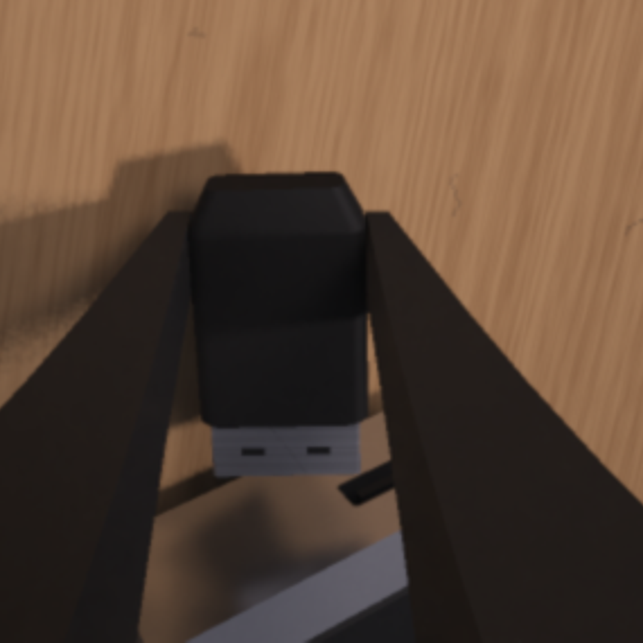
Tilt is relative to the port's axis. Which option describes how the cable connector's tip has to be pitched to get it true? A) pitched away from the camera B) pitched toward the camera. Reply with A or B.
A

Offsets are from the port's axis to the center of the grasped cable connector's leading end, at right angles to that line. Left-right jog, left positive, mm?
-19.2 mm

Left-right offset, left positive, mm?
19.2 mm

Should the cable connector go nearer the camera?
No

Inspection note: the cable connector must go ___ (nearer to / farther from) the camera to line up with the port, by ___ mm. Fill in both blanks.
Farther from, 7.8 mm

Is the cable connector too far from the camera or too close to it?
Too close to the camera, by 7.8 mm.

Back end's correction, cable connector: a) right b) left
b

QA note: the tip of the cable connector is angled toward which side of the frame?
Left

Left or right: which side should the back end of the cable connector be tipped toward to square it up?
Left

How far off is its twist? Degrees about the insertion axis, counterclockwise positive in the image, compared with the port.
-28
